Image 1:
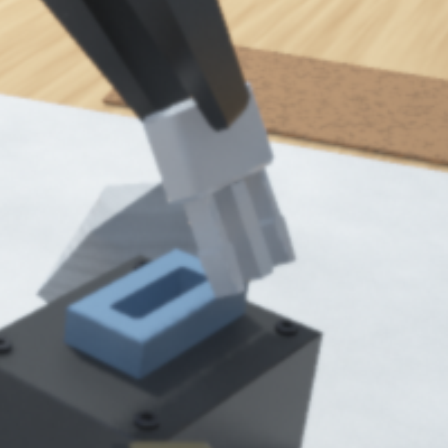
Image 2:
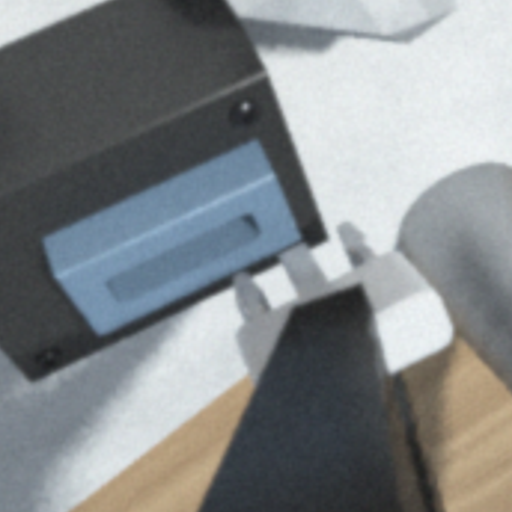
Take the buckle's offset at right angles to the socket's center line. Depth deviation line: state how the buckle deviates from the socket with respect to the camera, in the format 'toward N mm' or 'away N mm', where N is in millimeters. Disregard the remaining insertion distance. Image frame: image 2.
away 11.6 mm

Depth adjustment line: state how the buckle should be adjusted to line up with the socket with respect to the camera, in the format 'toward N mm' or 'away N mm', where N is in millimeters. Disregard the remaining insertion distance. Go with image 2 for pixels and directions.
toward 11.6 mm

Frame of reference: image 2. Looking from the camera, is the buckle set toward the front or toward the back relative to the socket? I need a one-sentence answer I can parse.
It is set toward the back.

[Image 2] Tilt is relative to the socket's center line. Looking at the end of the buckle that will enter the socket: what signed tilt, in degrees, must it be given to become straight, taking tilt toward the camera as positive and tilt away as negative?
31°

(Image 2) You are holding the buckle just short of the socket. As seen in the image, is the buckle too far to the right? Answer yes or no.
Yes
